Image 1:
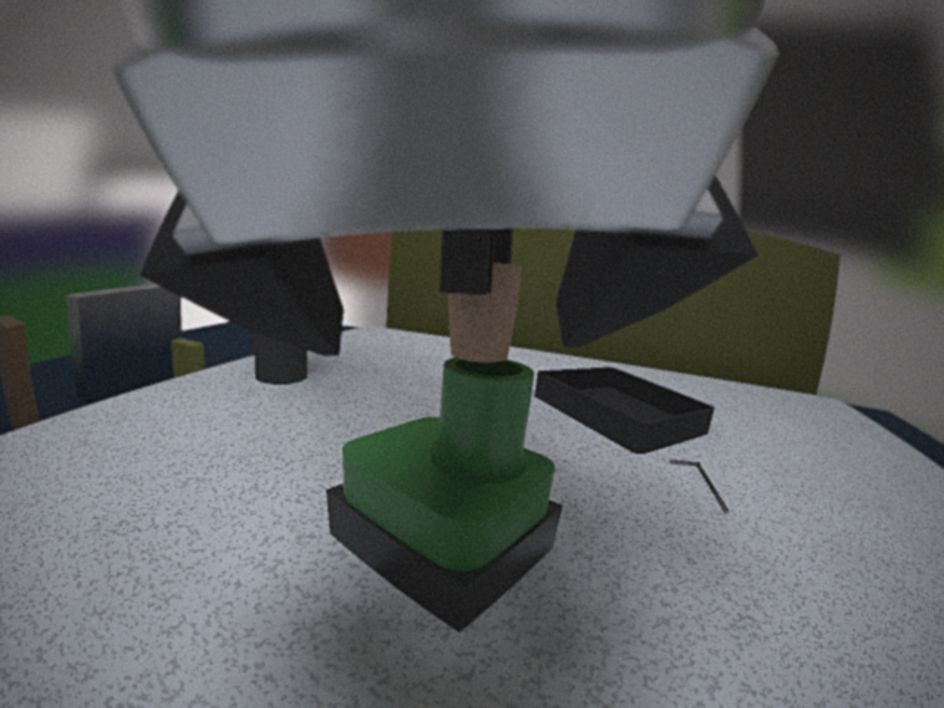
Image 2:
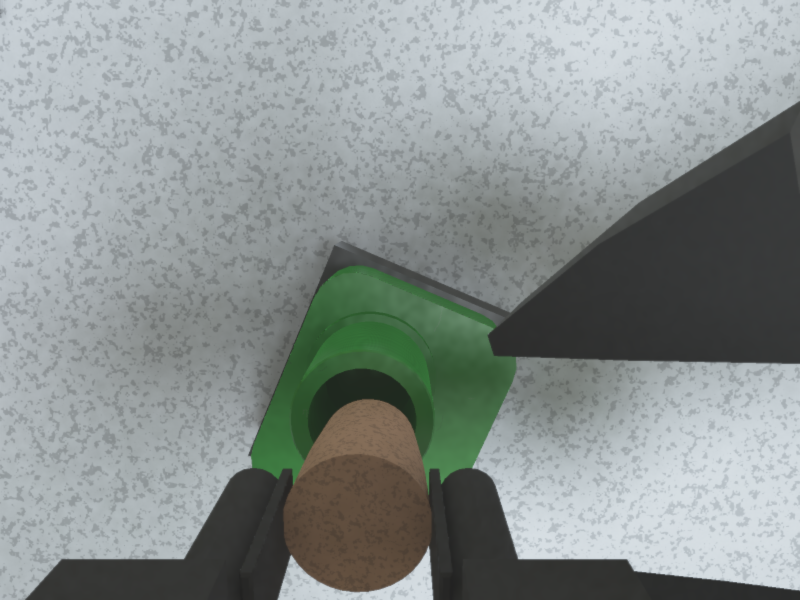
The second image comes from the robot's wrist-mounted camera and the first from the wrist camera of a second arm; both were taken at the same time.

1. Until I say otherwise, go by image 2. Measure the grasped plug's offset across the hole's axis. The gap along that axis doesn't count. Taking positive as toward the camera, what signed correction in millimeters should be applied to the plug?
+3.2 mm
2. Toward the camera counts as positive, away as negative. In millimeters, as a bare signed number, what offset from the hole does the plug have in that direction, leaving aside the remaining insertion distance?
-3.2
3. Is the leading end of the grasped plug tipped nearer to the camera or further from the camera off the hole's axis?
Nearer
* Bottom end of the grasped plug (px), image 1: (479, 355)
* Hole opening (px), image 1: (489, 366)
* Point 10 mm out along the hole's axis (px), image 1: (492, 337)
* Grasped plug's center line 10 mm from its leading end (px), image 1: (481, 326)
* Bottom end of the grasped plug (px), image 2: (369, 443)
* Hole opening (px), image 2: (362, 421)
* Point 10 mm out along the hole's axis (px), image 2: (358, 438)
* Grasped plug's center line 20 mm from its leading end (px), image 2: (362, 490)
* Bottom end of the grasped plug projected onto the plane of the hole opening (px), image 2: (370, 436)
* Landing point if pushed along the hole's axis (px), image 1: (478, 366)
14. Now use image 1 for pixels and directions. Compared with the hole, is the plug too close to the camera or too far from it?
Too close
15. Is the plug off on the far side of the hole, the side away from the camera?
No
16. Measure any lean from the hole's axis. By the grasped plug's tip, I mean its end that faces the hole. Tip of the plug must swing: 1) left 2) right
1
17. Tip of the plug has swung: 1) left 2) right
2
